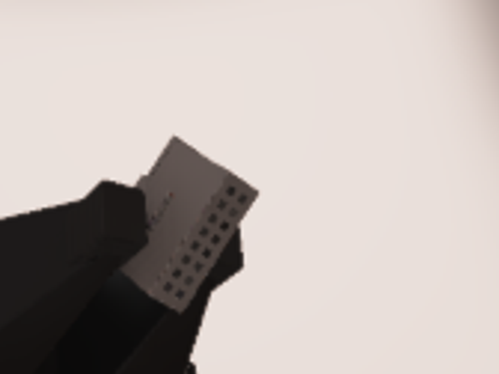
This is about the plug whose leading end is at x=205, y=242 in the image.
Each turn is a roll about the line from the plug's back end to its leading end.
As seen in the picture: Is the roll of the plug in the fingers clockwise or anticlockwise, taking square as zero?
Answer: Clockwise
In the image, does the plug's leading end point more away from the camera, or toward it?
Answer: Toward
